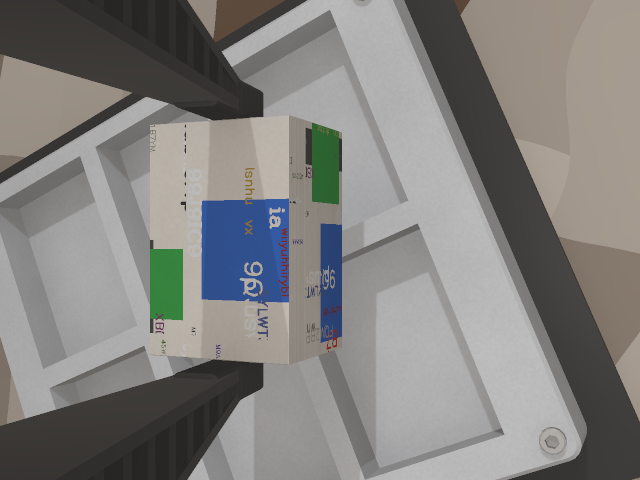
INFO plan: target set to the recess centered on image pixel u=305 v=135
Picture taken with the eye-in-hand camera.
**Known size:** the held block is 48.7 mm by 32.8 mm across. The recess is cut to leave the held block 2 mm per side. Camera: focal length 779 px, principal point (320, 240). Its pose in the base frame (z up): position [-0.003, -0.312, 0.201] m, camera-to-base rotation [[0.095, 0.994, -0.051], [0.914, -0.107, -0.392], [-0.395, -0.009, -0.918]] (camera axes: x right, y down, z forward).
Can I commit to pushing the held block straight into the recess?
No. Turn the held block 23 degrees anticlockwise, as seen from its rear end. Move the held block 26.2 mm toward the top of the picture and 5.1 mm away from the viewer. Then push it straight in.

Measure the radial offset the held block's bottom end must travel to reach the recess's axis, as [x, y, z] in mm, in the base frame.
[-26.6, 2.5, 0.0]

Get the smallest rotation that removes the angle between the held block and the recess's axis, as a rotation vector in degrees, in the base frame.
[-1, 0, 0]

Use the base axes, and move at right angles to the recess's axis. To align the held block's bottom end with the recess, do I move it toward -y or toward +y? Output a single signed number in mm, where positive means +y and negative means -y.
2.5

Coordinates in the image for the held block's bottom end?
(277, 239)

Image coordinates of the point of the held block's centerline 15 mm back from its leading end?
(246, 239)

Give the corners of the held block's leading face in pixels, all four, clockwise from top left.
(217, 140), (342, 132), (342, 347), (217, 339)

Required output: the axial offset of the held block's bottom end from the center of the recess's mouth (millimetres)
16.4

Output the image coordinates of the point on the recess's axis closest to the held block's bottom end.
(276, 126)

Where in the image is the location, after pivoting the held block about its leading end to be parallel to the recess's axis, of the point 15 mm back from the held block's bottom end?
(247, 239)

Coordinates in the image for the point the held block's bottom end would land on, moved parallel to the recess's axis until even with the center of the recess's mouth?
(306, 240)
